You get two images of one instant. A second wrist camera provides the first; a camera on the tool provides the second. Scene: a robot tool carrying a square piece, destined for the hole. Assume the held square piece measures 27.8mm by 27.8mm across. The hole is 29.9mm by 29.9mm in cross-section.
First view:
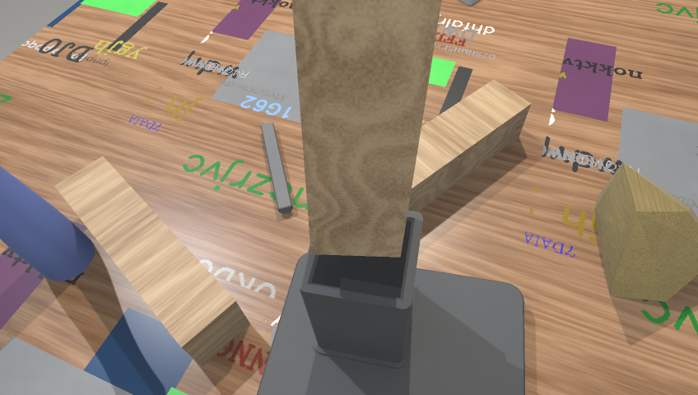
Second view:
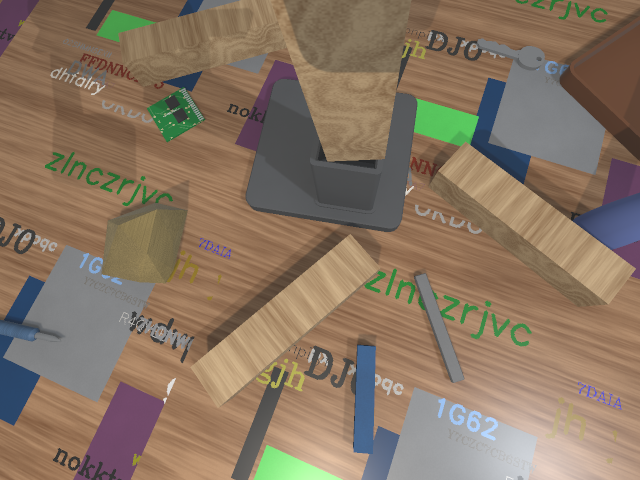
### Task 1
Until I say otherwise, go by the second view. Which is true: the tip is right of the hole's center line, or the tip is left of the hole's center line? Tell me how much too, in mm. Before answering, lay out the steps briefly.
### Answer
Tip at (355, 132), hole at (350, 137)
Gap along the axis ≈ 11.4 mm
Pushed straight in, it lands at (354, 144)
Its miss has a component of 4.2 px right
Scale that way ≈ 1.92 px/mm
Offset = 4.2 / 1.92 = 2.2 mm
=> right, 2.2 mm
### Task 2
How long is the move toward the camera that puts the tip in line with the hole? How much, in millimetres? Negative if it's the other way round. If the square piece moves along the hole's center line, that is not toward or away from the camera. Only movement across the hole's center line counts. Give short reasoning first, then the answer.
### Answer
The second view: tip at (355, 132), hole at (350, 137)
The first view: tip at (356, 221), hole at (363, 249)
Let g be the gap along the axis, d the offset away from the second view's camera, and s the offset to the right in the second view
s ≈ 2.2 mm
In the second view it looks 2.0 mm out along the axis: 0.49 g + 0.87 d - 0.01 s = 2.0
In the first view it looks 9.2 mm out along the axis: 0.48 g - 0.87 d + 0.1 s = 9.2
Solving: g = 11.3 mm, d = -4.1 mm
=> -4.1
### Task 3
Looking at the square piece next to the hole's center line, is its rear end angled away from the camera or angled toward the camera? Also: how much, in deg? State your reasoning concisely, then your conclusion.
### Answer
If it were straight, the square piece would be seen about 30° from end-on
It's seen about 21° from end-on
Its rear end leans 30 - 21 = 9° toward the camera, so its tip points away from the camera
=> toward, 9°
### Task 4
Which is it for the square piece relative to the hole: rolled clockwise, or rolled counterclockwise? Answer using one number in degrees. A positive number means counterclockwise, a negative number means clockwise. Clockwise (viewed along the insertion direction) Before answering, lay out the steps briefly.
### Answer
Across its tip, its midline runs from (327, 134) to (383, 131)
Matched to the hole, that would run from (327, 129) to (383, 136)
So it's rolled about 10° counterclockwise
=> 10
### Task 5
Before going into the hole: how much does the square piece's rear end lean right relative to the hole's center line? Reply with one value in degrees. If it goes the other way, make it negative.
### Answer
-3
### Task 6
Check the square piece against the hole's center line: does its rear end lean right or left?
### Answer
left
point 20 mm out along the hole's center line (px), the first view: (361, 218)
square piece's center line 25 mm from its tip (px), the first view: (358, 166)
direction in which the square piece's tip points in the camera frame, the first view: [-0.02, 0.69, 0.72]
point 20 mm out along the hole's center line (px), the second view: (351, 115)
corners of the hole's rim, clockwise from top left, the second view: (327, 108), (383, 115), (374, 167), (317, 158)
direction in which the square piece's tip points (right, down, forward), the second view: [0.12, 0.11, 0.99]
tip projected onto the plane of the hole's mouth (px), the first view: (357, 239)
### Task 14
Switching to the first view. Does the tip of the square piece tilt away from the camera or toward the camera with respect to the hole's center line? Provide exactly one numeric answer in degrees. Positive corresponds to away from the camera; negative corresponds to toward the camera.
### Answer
-8
